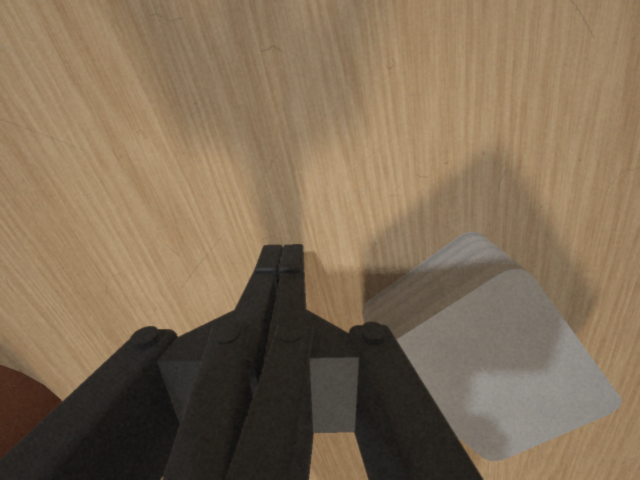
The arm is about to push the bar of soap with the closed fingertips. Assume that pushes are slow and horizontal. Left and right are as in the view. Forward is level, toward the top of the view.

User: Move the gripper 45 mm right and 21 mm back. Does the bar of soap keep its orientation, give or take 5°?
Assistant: Yes.

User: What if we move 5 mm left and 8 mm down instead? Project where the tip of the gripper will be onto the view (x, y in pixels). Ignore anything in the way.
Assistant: (274, 264)

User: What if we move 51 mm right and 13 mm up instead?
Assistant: (458, 302)
